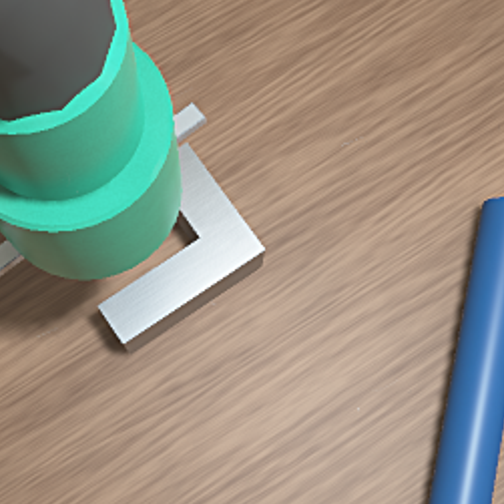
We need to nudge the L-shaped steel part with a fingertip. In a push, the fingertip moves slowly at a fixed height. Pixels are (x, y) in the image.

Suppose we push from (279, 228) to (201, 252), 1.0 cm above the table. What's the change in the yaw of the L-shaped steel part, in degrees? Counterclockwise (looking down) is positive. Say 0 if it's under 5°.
0
